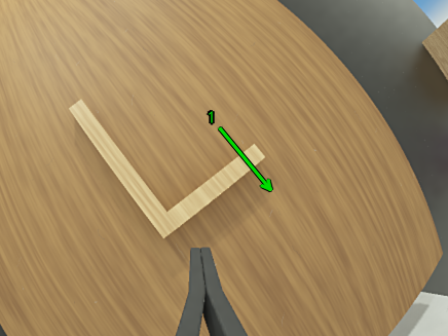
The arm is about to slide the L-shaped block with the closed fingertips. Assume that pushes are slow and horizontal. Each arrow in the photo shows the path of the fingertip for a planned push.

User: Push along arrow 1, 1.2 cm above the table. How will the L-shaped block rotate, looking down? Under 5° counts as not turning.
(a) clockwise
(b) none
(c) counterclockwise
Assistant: a
